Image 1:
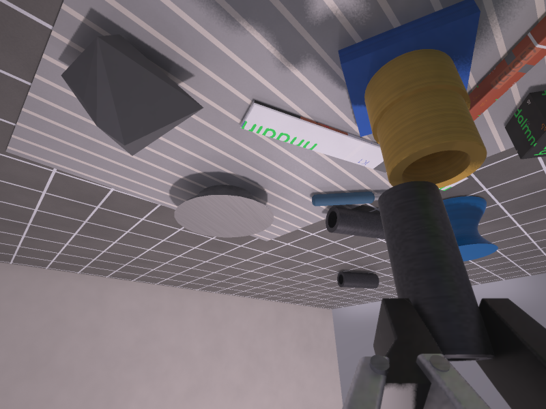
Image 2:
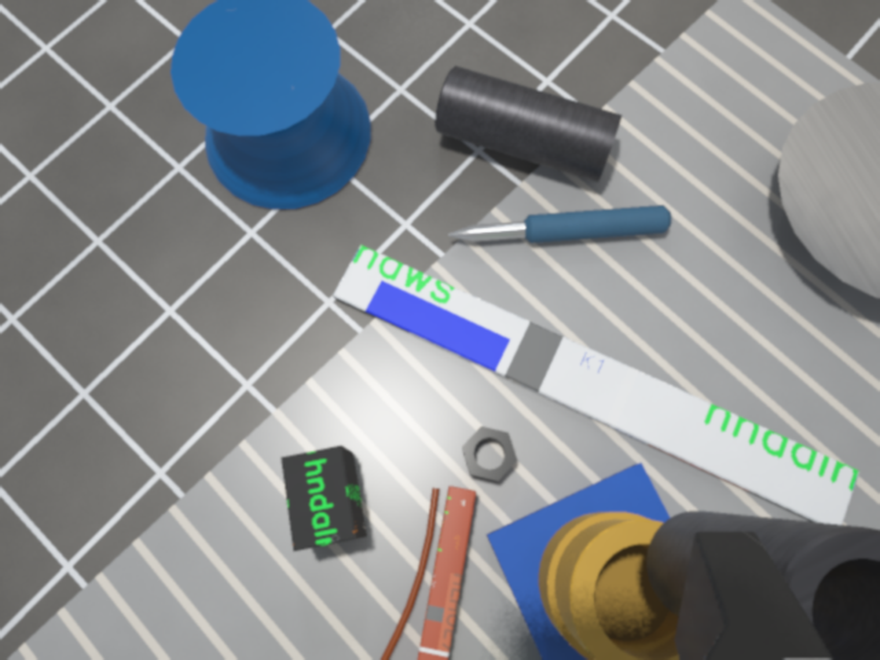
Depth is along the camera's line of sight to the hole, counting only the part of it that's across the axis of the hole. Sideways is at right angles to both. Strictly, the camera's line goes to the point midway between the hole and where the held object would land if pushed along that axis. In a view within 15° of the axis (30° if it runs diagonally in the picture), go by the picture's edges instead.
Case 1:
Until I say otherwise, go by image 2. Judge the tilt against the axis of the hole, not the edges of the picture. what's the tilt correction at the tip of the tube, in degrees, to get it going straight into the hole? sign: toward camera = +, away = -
-2°

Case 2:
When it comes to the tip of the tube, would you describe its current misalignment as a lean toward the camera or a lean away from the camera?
Toward

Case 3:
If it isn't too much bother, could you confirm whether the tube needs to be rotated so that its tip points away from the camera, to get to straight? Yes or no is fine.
Yes

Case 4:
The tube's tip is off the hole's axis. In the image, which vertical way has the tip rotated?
Up

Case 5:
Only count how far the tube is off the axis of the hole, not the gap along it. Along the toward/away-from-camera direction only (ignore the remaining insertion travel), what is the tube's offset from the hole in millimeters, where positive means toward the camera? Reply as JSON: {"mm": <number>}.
{"mm": -7.3}

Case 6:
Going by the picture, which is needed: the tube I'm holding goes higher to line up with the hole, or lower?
lower

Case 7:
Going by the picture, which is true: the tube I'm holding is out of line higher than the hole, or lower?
higher
